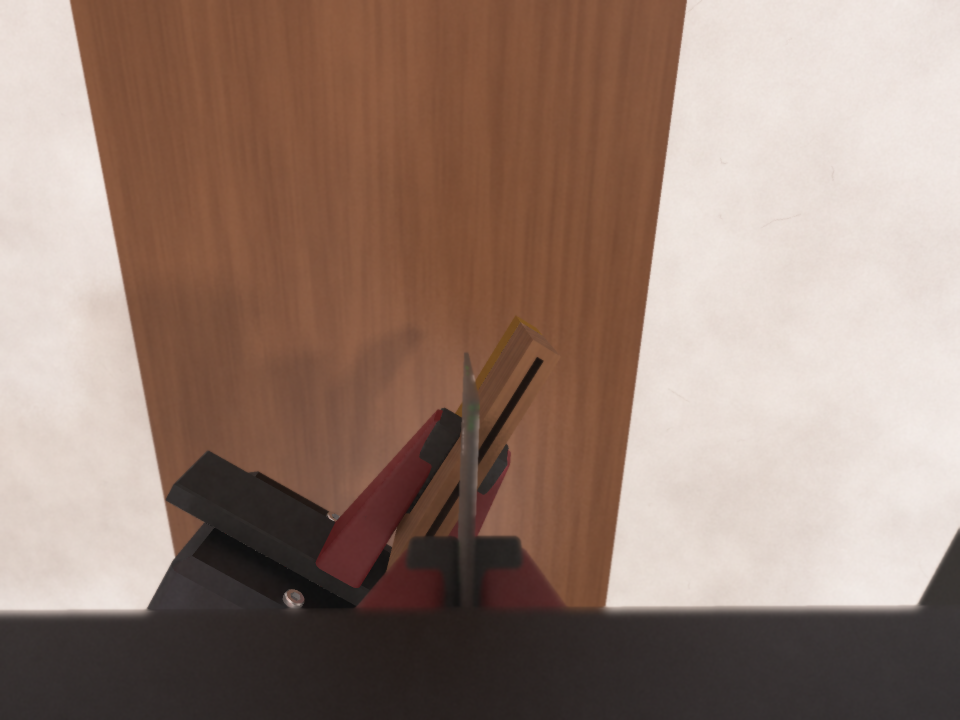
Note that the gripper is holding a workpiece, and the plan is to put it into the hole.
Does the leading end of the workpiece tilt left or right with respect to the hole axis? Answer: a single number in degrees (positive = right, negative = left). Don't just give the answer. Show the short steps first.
Leading end at [461, 483]
50 mm back along its center line: [462, 562]
If it were straight, that would be at [460, 593]
The difference has a component of 2.5 px right
At about 7.1 px/mm, that's 2.5 / 7.1 = 0.4 mm
Its rear end leans asin(0.4 / 50) = 0° that way
=> 0
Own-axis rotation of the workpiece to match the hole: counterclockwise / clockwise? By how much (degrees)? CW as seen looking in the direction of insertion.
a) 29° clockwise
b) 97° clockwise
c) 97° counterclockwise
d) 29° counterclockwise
a
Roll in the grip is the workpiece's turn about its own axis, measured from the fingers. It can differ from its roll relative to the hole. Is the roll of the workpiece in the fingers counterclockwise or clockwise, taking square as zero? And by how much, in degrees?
clockwise, 2°
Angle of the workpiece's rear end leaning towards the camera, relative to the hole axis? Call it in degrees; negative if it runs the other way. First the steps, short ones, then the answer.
If it were straight, the workpiece would be seen about 18° from end-on
It's seen about 13° from end-on
Its rear end leans 18 - 13 = 5° towards the camera, so its leading end points away from the camera
=> +5
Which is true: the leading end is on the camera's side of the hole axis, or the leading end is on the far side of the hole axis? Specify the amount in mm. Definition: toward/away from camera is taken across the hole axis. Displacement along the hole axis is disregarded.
far side, 2.1 mm
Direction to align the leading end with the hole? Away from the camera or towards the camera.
towards
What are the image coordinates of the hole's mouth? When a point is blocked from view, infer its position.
[470, 469]
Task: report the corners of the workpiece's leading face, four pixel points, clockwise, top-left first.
[463, 359], [468, 359], [460, 604], [455, 604]
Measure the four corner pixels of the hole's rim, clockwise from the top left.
[535, 359], [542, 363], [409, 575], [402, 571]
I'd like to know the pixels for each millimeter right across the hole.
4.8
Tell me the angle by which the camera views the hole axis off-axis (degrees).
17°
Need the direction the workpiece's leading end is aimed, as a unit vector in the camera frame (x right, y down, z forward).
[-0.02, -0.07, 1.00]
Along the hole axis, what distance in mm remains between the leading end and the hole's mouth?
2.6 mm
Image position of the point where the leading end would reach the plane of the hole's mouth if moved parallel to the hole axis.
[461, 479]
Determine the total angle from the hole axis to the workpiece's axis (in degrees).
5°
